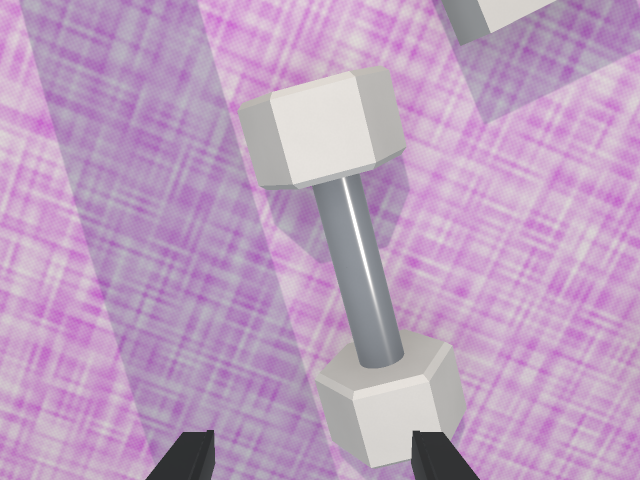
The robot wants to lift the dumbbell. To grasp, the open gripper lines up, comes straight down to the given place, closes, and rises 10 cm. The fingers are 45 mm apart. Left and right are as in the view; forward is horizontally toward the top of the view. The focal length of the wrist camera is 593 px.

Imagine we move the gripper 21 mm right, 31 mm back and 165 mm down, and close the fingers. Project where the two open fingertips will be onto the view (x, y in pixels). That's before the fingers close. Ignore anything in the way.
(311, 320) and (399, 320)

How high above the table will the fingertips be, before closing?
34 mm

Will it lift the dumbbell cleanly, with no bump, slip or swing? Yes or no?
No

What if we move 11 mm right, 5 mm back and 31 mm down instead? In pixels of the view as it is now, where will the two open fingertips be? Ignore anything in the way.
(273, 401) and (433, 401)

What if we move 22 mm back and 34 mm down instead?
(236, 450) and (390, 450)
